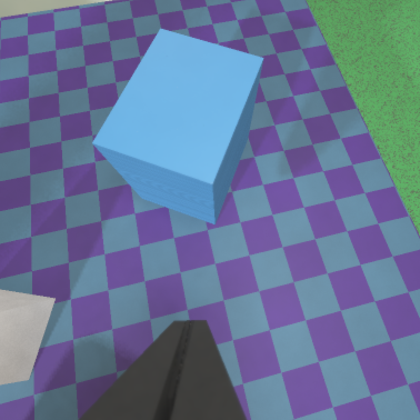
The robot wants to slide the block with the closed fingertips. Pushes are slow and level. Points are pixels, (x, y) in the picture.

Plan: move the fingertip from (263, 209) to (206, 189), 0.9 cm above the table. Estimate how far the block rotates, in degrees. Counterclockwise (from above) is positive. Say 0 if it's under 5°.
-26

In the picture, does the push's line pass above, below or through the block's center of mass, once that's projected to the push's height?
Below it
